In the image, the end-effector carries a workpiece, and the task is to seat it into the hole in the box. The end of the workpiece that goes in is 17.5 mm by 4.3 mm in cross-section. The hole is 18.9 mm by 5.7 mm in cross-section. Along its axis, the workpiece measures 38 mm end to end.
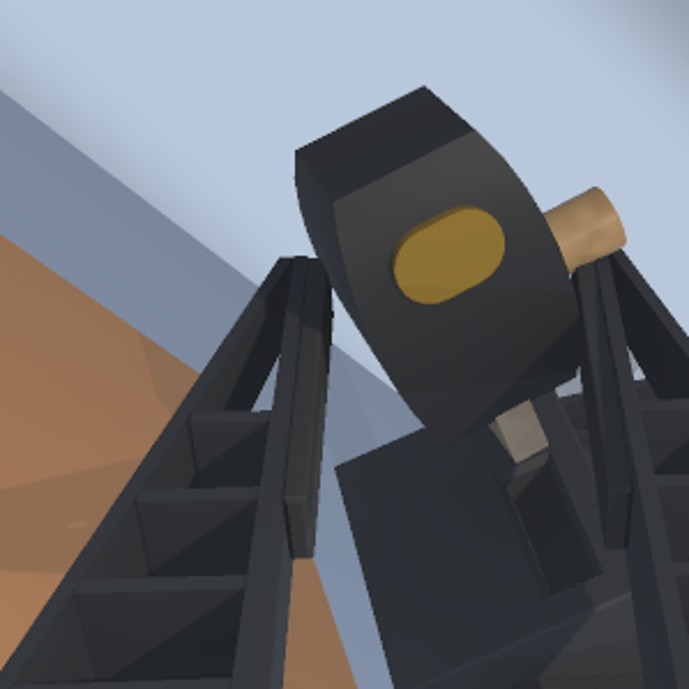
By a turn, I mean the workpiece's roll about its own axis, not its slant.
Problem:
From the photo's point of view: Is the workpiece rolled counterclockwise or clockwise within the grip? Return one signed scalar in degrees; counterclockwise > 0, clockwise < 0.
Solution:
18.7
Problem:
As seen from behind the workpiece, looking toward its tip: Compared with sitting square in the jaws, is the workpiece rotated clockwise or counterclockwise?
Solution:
Counterclockwise
